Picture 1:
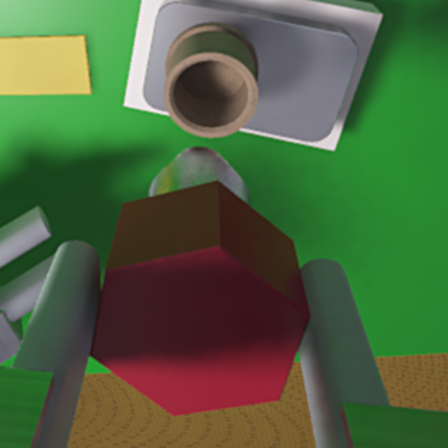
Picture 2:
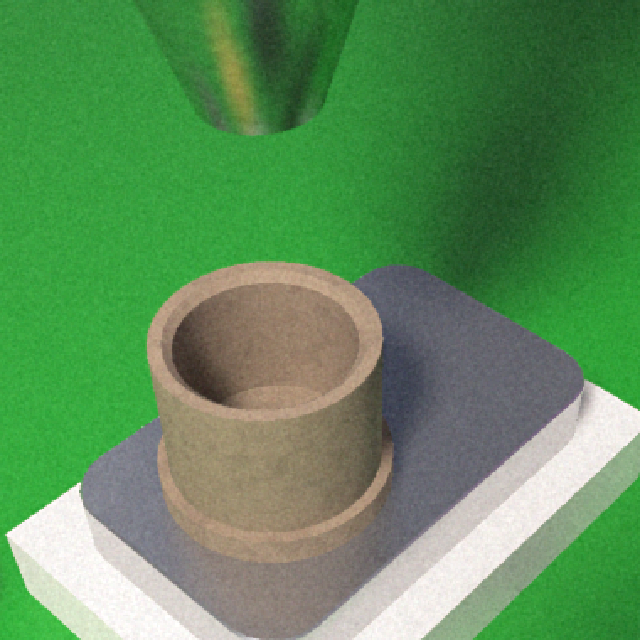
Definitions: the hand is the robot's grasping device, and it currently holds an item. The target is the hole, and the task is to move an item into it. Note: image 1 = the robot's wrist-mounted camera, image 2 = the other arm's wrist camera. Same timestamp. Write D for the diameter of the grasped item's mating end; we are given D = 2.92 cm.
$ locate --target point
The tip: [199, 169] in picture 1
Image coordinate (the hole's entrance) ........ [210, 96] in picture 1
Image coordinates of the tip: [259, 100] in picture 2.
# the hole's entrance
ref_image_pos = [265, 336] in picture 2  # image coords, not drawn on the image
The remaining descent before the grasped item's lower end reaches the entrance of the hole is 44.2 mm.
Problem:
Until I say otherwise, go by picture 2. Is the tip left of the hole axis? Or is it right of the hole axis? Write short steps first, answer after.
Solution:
Tip at [259, 100], hole at [265, 336]
Gap along the axis ≈ 44.2 mm
Pushed straight in, it lands at [280, 355]
Its miss has a component of 13.4 px right
Scale that way ≈ 6.4 px/mm
Offset = 13.4 / 6.4 = 2.1 mm
Answer: right
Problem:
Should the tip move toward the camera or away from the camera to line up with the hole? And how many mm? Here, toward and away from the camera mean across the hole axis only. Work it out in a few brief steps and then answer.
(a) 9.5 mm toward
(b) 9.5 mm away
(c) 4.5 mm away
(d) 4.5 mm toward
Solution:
Picture 2: tip at [259, 100], hole at [265, 336]
Picture 1: tip at [199, 169], hole at [210, 96]
Let g be the gap along the axis, d the offset away from picture 2's camera, and s the offset to the right in picture 2
s ≈ 2.1 mm
In picture 2 it looks 29.7 mm out along the axis: 0.74 g + 0.67 d - 0.01 s = 29.7
In picture 1 it looks 23.5 mm out along the axis: 0.44 g - 0.57 d + 0.69 s = 23.5
Solving: g = 44.3 mm, d = -4.5 mm
Answer: c
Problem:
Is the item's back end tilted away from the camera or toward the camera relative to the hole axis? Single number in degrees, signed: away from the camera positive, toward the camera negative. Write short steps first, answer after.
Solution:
If it were straight, the item would be seen about 59° from end-on
It's seen about 61° from end-on
Its back end leans 61 - 59 = 2° away from the camera, so its tip points toward the camera
Answer: 2
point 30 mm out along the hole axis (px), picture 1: [208, 134]
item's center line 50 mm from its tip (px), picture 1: [196, 286]
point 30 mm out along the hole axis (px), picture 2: [249, 174]
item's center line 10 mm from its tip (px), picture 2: [252, 24]
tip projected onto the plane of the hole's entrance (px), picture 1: [203, 106]
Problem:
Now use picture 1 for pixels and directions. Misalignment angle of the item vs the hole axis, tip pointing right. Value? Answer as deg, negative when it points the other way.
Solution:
-1
